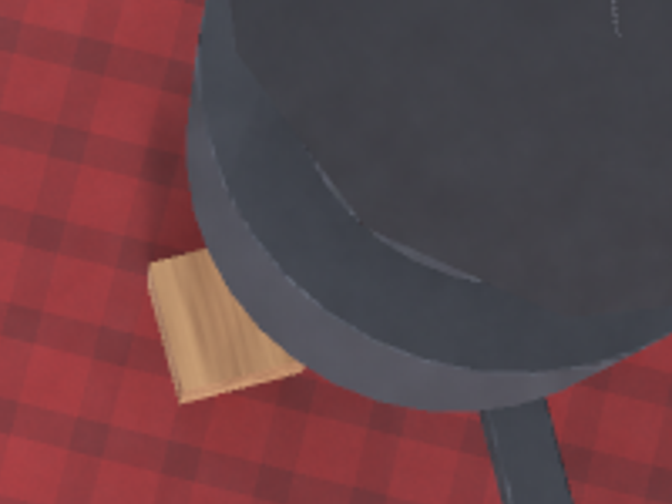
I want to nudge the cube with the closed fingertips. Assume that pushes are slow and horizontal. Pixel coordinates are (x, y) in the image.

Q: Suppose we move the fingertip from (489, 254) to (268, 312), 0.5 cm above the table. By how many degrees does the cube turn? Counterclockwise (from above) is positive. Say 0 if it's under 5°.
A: 0
